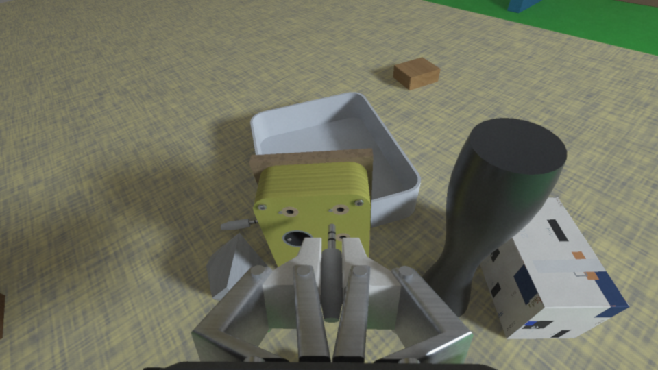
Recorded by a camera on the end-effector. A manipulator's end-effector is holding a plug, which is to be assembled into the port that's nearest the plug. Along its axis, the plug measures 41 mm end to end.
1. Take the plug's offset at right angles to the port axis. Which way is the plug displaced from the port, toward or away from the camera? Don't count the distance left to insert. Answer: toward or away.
toward
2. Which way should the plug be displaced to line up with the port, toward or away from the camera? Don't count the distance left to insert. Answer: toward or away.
away
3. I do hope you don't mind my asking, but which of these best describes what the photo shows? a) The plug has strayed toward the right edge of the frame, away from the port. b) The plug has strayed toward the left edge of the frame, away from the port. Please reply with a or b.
b
